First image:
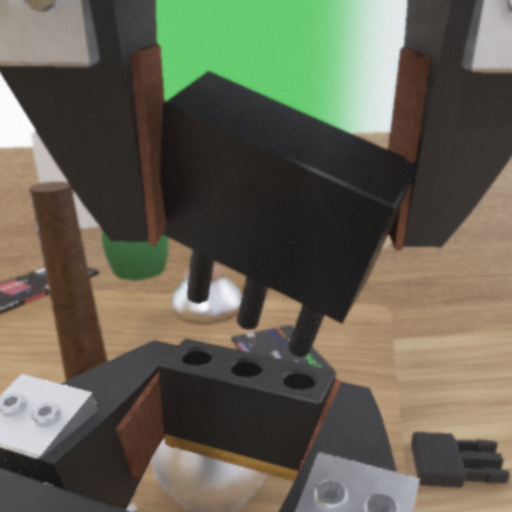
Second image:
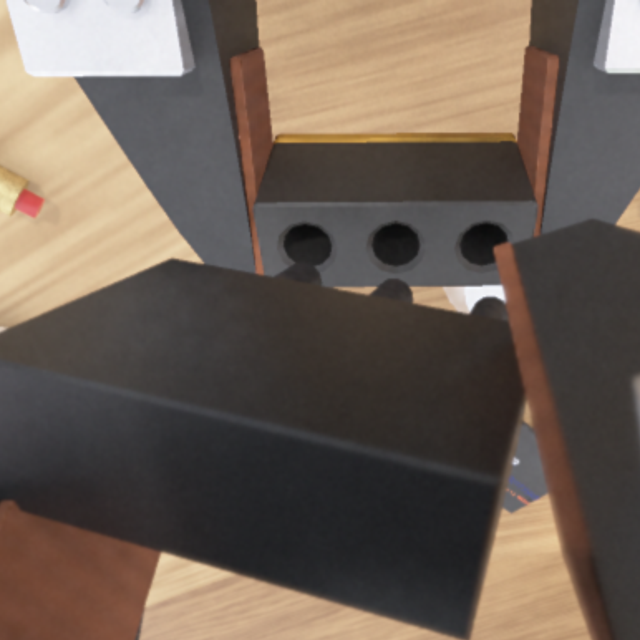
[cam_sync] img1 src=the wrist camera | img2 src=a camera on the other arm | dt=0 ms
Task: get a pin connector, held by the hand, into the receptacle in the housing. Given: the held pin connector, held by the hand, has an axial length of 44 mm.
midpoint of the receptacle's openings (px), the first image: [246, 366]
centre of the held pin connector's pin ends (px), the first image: [247, 321]
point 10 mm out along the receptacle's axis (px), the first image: [246, 326]
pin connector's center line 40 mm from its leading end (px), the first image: [288, 153]
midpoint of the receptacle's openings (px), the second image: [395, 248]
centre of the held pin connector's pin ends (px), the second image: [395, 296]
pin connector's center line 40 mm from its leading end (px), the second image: [234, 467]
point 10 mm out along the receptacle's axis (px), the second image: [396, 290]
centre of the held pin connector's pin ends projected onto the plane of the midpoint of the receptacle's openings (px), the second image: [394, 249]
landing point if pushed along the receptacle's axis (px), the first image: [247, 366]
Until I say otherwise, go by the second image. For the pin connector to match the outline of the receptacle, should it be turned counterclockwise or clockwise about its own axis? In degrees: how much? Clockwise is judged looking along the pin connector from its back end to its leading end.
counterclockwise, 3°
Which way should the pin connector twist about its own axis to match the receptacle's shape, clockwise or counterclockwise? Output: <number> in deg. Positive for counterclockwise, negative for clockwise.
3
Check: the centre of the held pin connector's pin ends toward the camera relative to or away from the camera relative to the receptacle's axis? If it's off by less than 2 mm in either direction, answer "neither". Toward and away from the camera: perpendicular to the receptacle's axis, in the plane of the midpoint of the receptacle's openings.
neither
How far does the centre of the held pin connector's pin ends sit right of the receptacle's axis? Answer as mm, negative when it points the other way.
0
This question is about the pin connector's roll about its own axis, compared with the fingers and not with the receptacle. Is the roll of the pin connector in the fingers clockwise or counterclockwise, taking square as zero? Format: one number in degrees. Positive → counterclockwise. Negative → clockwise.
-25
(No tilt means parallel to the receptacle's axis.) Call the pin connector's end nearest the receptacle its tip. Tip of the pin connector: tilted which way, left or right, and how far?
16° to the right
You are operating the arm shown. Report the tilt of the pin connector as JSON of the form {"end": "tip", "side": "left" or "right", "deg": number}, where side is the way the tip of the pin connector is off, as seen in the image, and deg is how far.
{"end": "tip", "side": "right", "deg": 16}
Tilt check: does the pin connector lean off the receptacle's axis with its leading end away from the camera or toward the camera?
away
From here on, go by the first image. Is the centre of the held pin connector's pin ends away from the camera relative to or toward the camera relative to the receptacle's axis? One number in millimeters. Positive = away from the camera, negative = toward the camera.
0
